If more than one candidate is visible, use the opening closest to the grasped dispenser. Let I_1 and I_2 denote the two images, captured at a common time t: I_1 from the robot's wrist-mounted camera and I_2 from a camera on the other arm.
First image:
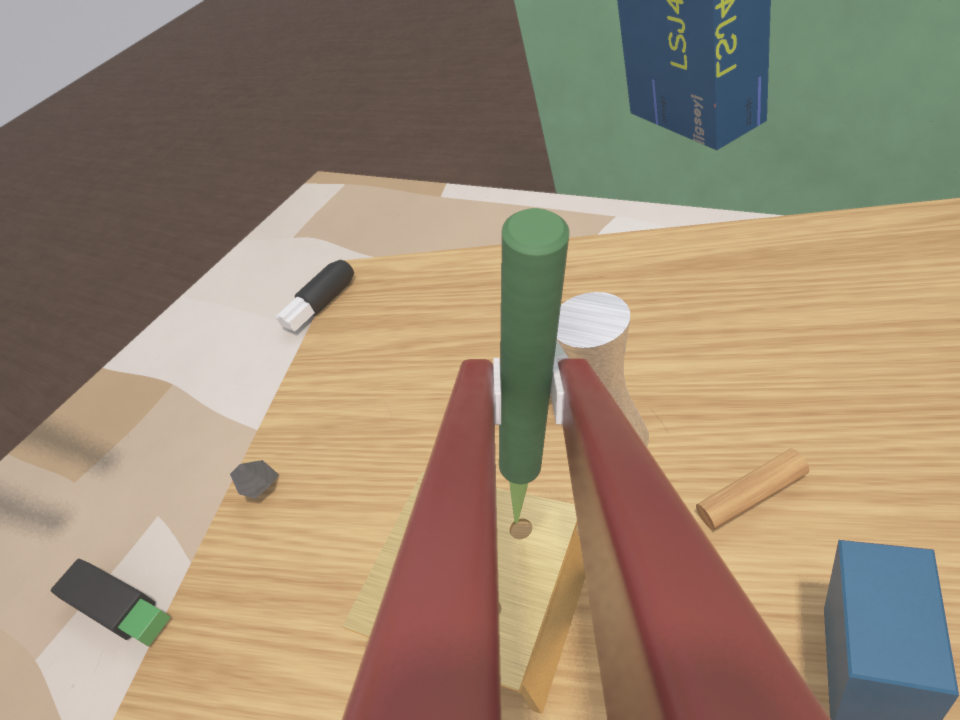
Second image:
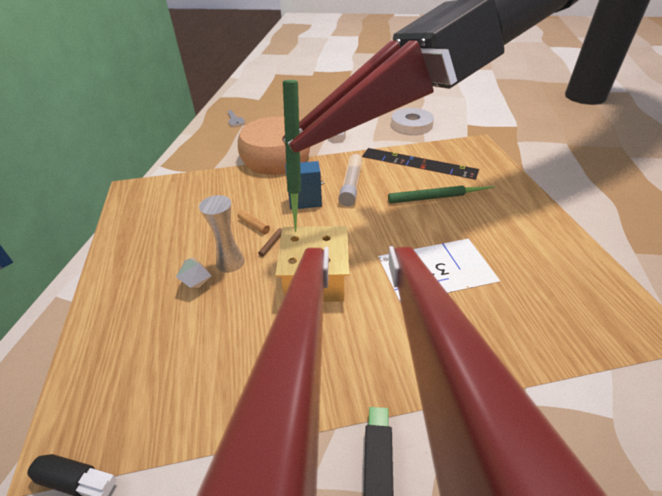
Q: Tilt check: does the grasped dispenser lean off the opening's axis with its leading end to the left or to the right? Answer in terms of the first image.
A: left

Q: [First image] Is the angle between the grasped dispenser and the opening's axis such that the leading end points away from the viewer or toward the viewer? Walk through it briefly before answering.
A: Leading end at (516, 520)
50 mm back along its center line: (522, 431)
If it were straight, that would be at (468, 412)
The difference has a component of 33.9 px toward the viewer
At about 3.27 px/mm, that's 33.9 / 3.27 = 10.4 mm
Its top leans asin(10.4 / 50) = 12° that way, so its leading end points away from the viewer
Final answer: away

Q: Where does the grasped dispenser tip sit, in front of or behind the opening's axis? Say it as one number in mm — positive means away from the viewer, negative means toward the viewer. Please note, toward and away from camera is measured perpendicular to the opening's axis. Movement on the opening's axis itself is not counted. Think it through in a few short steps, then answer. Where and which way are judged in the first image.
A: The first image: leading end at (516, 520), opening at (520, 528)
The second image: leading end at (295, 231), opening at (294, 238)
Let g be the gap along the axis, d the offset away from the first image's camera, and s the offset to the right in the first image
s ≈ -0.3 mm
In the first image it looks 2.5 mm out along the axis: 0.53 g + 0.85 d = 2.5
In the second image it looks 5.3 mm out along the axis: 0.76 g - 0.36 d + 0.54 s = 5.3
Solving: g = 6.6 mm, d = -1.2 mm
Final answer: -1.2

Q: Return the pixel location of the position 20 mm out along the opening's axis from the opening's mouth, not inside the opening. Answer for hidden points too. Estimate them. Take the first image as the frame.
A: (504, 492)

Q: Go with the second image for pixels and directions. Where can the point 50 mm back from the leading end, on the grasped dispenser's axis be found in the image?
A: (293, 170)

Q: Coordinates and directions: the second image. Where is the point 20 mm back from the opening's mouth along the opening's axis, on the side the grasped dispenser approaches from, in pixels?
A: (292, 219)

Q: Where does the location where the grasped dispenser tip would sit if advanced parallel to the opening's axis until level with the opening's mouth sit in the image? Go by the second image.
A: (296, 238)

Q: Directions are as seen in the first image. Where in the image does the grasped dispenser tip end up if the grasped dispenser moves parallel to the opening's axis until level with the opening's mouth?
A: (521, 532)

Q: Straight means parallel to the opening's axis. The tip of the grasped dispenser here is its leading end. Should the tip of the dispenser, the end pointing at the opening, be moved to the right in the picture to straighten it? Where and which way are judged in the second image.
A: Yes

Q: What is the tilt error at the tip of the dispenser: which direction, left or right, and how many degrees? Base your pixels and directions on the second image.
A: Left, 4°
